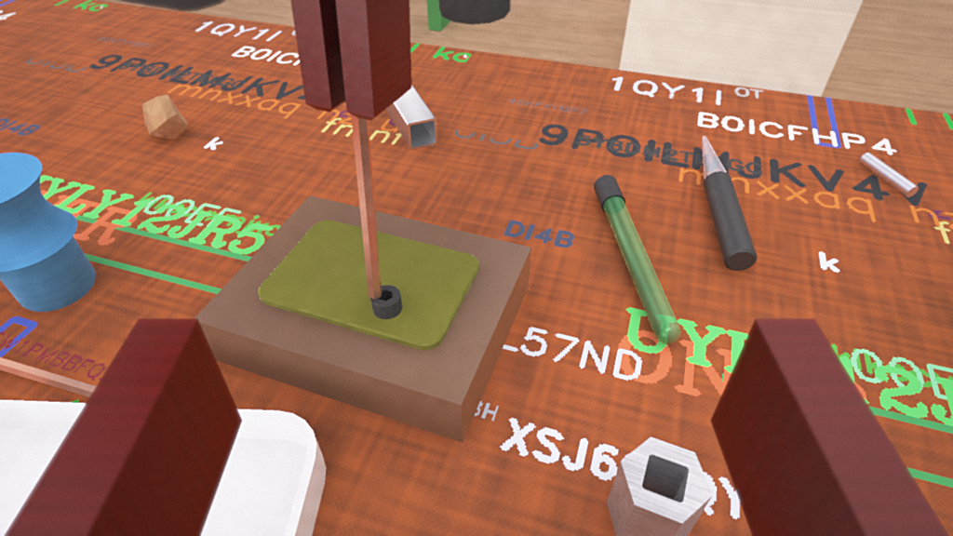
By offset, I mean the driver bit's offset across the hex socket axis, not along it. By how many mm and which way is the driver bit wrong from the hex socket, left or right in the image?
3 mm left
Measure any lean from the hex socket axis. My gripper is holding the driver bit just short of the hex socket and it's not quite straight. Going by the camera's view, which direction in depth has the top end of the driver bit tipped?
Away from the camera
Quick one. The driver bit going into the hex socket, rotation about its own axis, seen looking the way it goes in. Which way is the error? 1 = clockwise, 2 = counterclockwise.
1
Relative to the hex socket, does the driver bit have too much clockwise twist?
Yes.
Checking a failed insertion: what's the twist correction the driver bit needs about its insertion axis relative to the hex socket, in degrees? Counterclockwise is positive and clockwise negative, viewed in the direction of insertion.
11°
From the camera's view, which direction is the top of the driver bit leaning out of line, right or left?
Right
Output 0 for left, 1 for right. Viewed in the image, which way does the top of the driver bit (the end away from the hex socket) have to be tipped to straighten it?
0
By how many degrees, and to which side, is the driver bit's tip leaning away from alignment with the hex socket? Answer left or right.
4 degrees, left
